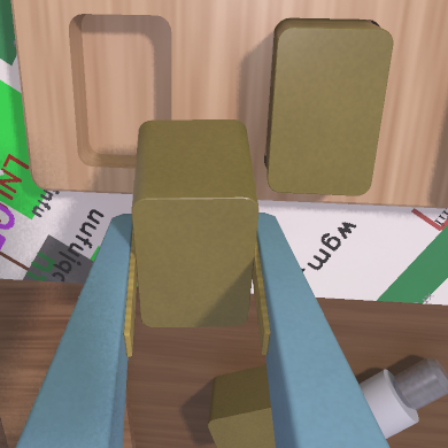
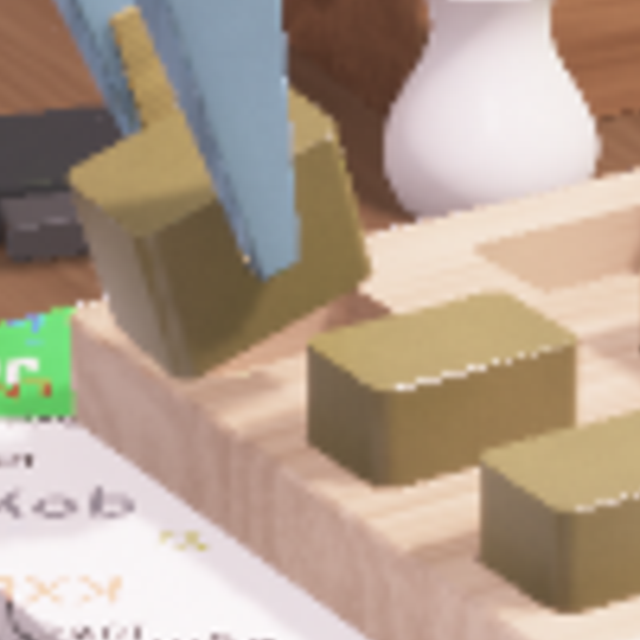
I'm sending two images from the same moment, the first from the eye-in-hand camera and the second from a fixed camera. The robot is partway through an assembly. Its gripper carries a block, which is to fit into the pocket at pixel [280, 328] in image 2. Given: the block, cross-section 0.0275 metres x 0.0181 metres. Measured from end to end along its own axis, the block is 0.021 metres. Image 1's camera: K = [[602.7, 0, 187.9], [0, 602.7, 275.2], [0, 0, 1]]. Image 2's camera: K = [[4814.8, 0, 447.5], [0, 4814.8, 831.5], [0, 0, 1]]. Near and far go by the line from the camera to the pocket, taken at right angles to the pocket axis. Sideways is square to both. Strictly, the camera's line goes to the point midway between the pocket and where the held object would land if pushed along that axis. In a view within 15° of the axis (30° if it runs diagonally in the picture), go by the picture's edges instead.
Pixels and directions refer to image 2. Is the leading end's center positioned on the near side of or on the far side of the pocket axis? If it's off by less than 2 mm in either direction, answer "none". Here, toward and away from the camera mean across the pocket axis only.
Near side

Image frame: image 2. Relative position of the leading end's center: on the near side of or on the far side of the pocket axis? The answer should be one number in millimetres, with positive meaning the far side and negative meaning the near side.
-20

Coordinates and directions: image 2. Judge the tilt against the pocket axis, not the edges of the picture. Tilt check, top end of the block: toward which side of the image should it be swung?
Right

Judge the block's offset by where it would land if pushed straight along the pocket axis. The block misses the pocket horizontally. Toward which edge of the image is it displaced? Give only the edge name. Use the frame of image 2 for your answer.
left

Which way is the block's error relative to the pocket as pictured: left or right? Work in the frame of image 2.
Left

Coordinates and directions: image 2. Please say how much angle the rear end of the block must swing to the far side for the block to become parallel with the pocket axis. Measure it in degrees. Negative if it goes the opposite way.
14.5

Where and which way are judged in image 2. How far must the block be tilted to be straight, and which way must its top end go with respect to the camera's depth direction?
14.5 degrees, top end away from the camera

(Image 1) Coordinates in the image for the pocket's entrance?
(122, 95)

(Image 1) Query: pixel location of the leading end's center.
(192, 187)

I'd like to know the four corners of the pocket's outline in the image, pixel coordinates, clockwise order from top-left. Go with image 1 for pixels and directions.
(67, 13), (171, 15), (171, 170), (78, 166)

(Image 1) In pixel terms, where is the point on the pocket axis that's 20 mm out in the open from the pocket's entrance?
(97, 119)

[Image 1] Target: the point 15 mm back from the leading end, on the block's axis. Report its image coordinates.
(194, 242)

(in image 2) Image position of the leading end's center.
(243, 297)

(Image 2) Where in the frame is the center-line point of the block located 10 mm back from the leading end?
(223, 229)

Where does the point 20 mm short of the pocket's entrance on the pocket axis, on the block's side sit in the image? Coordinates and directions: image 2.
(276, 173)

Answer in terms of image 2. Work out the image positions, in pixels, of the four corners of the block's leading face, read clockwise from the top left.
(105, 319), (300, 209), (381, 274), (184, 388)

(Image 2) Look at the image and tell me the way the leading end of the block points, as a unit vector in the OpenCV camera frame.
[0.20, 0.70, 0.69]

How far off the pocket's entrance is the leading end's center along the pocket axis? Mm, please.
12 mm

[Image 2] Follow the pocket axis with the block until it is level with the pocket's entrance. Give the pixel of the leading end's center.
(246, 395)

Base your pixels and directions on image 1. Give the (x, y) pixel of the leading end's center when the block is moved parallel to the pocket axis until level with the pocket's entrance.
(198, 167)
